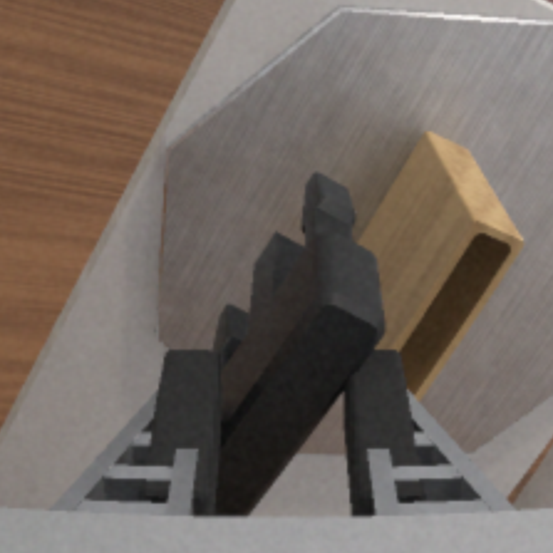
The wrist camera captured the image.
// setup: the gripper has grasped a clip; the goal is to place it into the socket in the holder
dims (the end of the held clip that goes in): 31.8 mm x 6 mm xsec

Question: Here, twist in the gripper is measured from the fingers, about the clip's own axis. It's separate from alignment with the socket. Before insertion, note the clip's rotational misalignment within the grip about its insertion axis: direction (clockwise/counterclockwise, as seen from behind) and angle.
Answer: Clockwise, 30.7°
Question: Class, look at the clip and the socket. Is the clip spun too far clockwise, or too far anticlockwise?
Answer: clockwise
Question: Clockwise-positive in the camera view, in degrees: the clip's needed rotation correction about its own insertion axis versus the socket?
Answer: -2.8°
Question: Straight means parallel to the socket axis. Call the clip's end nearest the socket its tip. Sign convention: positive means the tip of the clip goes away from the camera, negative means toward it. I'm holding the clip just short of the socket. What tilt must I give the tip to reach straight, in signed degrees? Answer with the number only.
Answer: -5.3
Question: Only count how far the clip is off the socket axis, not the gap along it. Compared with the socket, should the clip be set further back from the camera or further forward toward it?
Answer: Further back
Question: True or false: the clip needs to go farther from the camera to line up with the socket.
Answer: True
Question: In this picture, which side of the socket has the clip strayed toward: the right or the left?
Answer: It has strayed toward the left.
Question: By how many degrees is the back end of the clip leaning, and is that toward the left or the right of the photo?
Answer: 5.2°, toward the left.
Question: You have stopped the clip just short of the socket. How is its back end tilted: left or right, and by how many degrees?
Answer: Left, 5.2°
